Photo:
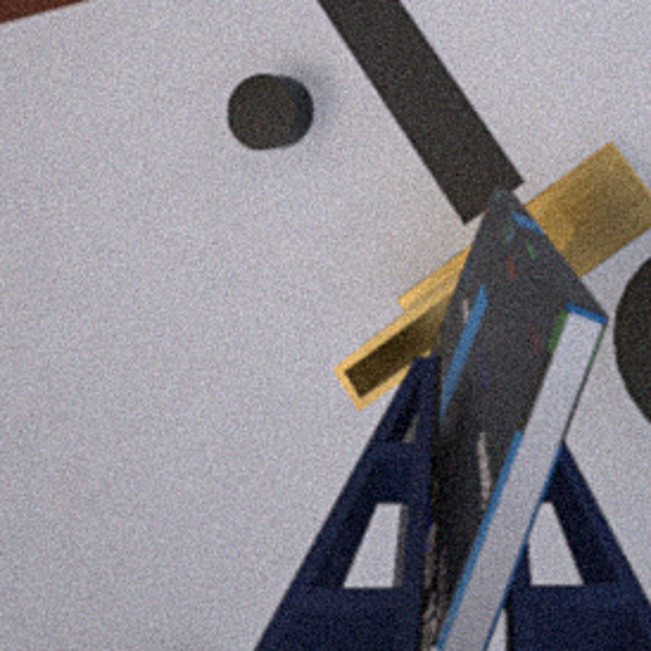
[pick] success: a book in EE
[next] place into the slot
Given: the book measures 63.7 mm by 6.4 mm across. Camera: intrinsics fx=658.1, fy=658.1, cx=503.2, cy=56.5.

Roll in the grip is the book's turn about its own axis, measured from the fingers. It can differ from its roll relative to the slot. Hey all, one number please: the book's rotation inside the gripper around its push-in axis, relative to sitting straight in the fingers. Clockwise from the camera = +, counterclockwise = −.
20°
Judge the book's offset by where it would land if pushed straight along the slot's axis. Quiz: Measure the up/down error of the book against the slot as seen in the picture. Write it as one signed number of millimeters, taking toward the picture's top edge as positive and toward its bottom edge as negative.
+11 mm
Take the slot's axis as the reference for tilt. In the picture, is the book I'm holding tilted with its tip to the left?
Yes
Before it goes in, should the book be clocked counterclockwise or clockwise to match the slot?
clockwise
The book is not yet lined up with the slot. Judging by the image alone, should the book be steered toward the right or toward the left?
Toward the left
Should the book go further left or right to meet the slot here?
left
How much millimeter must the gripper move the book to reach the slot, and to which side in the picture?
10 mm to the left
